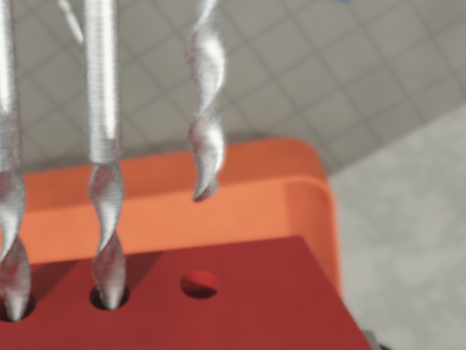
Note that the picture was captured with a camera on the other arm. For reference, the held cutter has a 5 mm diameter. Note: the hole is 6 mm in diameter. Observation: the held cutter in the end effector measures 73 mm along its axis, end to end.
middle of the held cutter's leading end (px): [205, 192]
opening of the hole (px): [199, 284]
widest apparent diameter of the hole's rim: 40 px
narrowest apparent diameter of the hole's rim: 29 px
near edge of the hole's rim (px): [199, 299]
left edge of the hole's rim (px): [179, 283]
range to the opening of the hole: 9.6 cm
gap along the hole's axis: 17.0 mm
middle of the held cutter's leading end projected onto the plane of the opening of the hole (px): [204, 298]
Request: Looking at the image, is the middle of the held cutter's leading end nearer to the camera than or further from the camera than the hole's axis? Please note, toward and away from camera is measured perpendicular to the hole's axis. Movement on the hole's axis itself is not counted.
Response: nearer
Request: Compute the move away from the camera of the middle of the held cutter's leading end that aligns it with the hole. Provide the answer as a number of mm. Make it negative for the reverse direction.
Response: 2.8
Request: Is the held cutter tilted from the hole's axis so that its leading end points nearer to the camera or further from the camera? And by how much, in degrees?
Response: further, 12 deg
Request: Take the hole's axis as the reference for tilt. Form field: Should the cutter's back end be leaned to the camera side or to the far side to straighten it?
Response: The back end should be leaned 12° to the far side.
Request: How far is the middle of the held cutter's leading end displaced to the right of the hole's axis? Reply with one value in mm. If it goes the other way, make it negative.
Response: 0.7
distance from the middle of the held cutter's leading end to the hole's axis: 2.9 mm
